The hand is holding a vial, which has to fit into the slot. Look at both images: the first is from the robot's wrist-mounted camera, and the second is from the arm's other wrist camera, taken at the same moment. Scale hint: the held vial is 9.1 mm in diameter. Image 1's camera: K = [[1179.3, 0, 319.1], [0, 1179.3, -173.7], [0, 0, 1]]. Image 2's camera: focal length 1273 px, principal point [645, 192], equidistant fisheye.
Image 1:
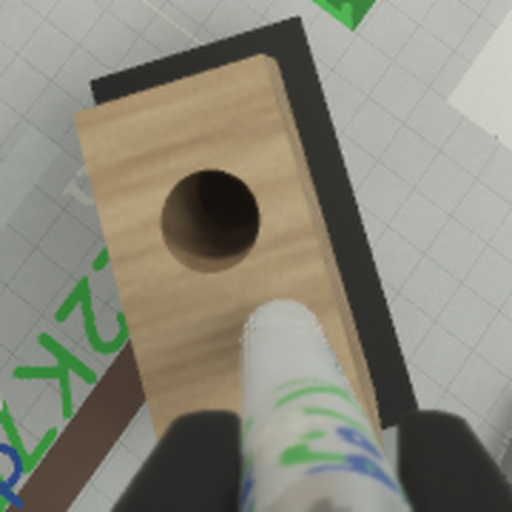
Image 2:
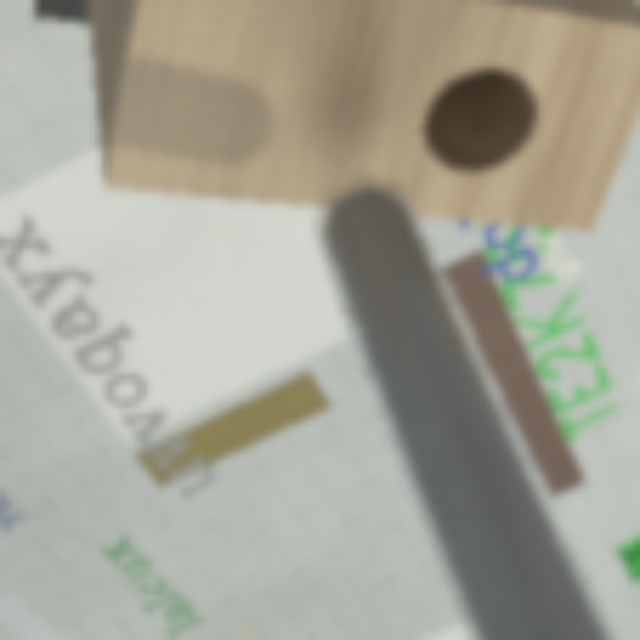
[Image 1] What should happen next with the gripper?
Swing the vial's tail end 4° to the left and 4° toward the bottom of the picture, pivoting on its leading end. Shift the vial 9.0 mm to the left and 11.5 mm toward the top of the picture. Then guide it straight in.
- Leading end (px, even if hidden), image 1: [282, 343]
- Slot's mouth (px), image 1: [210, 220]
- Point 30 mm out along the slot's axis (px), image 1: [181, 258]
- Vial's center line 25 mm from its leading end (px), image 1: [292, 386]
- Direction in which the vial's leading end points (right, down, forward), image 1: [-0.07, 0.27, 0.96]
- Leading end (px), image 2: [361, 213]
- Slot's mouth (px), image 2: [481, 121]
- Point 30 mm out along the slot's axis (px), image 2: [595, 307]
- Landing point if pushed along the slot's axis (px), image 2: [336, 152]
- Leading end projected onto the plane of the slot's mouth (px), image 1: [285, 323]

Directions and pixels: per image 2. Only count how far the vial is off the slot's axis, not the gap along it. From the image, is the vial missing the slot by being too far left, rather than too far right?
Yes

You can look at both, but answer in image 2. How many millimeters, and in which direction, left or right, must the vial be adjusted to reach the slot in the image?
13.8 mm, right
